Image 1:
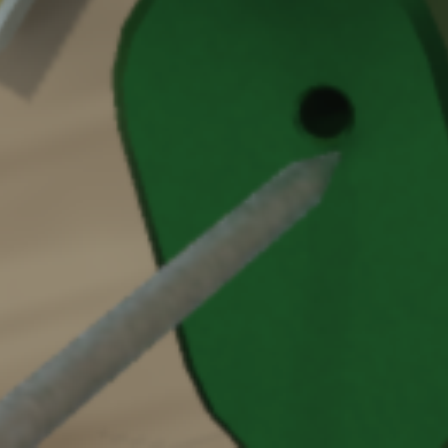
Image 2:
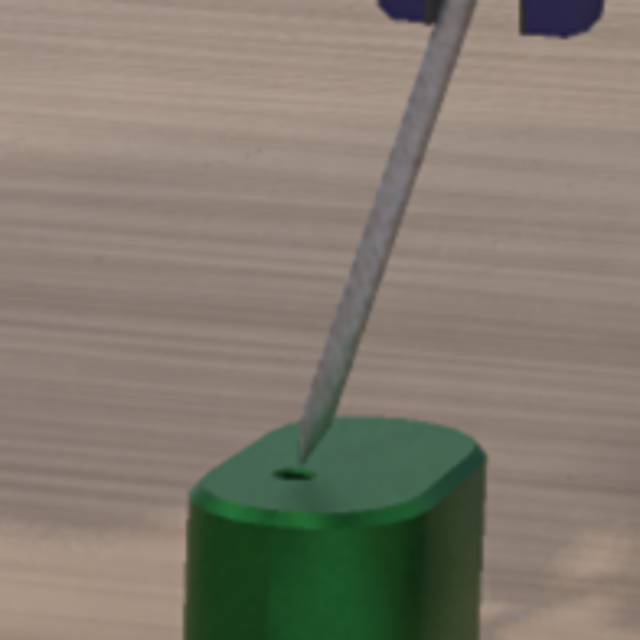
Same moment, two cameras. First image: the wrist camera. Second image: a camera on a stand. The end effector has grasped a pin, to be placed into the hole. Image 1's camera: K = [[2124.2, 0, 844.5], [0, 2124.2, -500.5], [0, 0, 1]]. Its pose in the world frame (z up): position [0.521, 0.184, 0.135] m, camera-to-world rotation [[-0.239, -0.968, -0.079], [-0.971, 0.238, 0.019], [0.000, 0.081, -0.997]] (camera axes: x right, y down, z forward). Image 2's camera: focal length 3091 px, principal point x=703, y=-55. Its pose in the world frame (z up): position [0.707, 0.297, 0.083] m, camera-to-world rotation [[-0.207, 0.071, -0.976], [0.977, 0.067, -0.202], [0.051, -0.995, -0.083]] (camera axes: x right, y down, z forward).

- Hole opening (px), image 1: x=323, y=115
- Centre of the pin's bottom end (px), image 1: x=338, y=154
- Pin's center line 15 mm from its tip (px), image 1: x=178, y=289
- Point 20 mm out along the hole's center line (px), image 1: x=215, y=279
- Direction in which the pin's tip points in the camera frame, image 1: [0.28, -0.14, 0.95]
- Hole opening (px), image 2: x=294, y=474
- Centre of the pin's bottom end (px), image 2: x=301, y=464
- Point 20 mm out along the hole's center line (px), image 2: x=305, y=215
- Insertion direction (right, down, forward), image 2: [-0.05, 1.00, 0.08]
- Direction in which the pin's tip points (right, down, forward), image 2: [-0.33, 0.93, 0.15]
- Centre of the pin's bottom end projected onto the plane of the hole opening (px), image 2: x=300, y=467
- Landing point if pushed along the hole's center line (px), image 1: x=339, y=153
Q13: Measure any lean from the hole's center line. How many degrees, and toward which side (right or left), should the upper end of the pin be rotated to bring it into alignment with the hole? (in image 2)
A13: 16° to the left
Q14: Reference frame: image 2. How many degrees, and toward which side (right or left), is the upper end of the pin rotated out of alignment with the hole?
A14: 16° to the right
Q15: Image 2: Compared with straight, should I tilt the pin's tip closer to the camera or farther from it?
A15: Closer to the camera.
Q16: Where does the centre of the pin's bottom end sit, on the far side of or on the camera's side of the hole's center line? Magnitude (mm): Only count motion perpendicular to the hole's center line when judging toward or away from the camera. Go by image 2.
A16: 2 mm to the far side
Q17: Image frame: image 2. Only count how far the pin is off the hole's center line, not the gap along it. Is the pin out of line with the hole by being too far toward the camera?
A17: No
